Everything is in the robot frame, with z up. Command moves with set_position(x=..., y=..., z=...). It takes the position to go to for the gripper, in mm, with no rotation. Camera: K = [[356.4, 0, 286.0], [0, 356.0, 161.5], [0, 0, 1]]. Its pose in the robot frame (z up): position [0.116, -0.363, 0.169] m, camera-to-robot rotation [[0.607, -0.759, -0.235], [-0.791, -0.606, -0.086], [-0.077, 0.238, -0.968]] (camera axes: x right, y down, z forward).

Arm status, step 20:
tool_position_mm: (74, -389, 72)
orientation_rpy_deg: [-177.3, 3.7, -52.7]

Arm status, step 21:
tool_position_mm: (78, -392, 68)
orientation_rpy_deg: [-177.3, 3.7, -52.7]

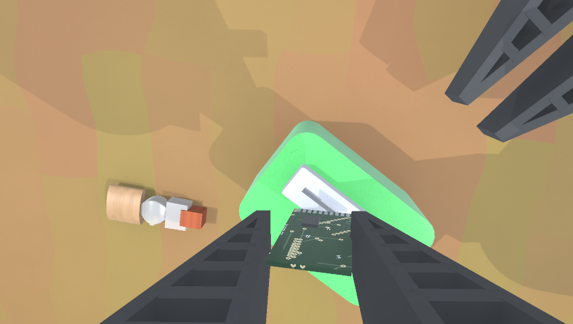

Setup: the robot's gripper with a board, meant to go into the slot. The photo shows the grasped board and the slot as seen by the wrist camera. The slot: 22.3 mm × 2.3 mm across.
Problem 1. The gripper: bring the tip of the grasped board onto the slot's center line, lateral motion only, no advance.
set_position(x=80, y=-392, z=68)
